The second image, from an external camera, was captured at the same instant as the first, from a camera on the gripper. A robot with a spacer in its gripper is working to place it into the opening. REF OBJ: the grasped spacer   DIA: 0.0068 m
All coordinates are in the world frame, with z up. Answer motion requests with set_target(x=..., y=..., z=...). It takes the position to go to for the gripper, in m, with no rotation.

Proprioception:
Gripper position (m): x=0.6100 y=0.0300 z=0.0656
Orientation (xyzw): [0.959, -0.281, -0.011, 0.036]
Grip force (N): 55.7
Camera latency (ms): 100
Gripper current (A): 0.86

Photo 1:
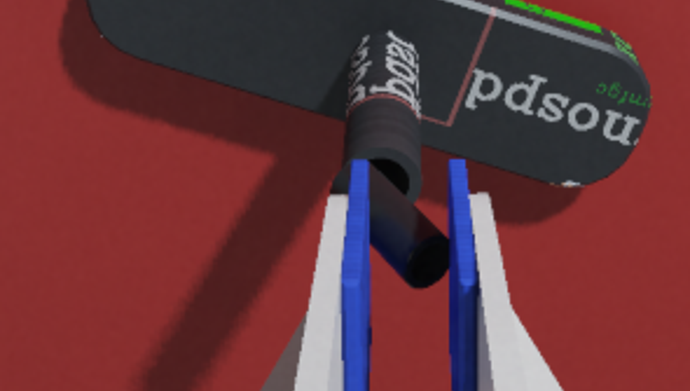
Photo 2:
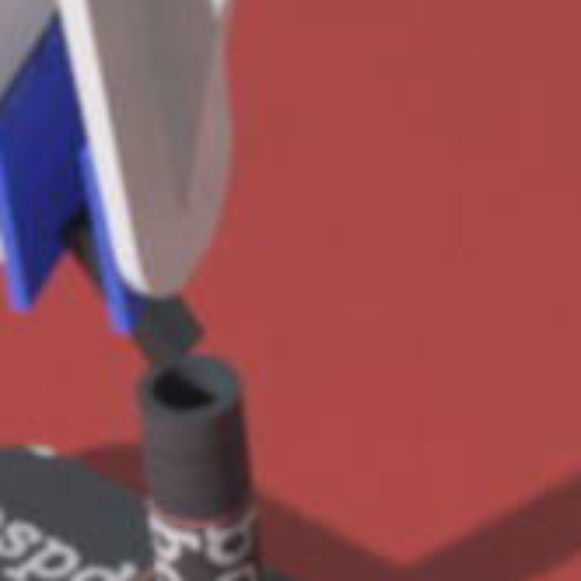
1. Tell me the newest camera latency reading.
100 ms

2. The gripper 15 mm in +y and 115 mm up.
set_target(x=0.6100, y=0.0450, z=0.1806)

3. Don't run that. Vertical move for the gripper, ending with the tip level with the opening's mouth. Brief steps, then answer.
Now at x=0.6100 y=0.0300 z=0.0656
Move by x=0.0000 y=0.0000 z=-0.0114
x: 0.6100 + 0.0000 = 0.6100
y: 0.0300 + 0.0000 = 0.0300
z: 0.0656 - 0.0114 = 0.0542
So: set_target(x=0.6100, y=0.0300, z=0.0542)
